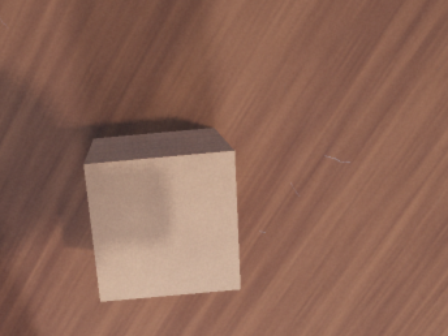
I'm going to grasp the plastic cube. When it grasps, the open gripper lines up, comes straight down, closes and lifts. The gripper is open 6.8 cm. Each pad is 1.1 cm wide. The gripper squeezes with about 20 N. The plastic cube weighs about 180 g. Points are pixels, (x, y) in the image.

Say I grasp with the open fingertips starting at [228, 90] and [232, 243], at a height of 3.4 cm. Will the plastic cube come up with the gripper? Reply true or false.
false
